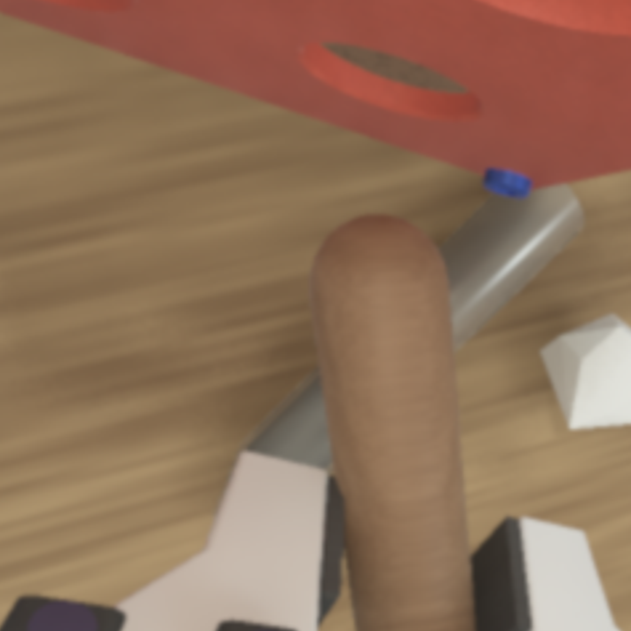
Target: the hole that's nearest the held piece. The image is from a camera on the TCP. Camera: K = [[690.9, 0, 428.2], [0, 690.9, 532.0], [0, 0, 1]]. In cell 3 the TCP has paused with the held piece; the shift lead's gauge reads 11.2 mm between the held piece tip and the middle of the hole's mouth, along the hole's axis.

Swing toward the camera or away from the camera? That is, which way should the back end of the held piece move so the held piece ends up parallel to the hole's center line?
Away

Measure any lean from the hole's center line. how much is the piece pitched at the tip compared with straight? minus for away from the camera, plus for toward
-2.2°

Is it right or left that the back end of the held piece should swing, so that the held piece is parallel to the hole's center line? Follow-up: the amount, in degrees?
19.1° left

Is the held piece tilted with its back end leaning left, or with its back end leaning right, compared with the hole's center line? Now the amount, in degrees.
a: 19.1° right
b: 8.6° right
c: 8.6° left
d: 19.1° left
a

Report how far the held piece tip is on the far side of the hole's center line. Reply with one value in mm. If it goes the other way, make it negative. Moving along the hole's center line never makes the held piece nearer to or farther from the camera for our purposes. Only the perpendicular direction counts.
0
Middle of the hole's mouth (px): [392, 86]
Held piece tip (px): [371, 216]
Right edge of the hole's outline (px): [479, 113]
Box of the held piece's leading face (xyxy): [357, 213, 385, 218]
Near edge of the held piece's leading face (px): [371, 214]
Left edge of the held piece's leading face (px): [357, 217]
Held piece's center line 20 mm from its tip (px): [393, 420]
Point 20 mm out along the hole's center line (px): [347, 307]
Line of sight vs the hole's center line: 76.5°
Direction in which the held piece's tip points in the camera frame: [-0.09, -0.95, -0.31]
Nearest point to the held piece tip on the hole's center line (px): [366, 214]
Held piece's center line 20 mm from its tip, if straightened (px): [330, 416]
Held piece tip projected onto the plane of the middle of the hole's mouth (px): [397, 88]
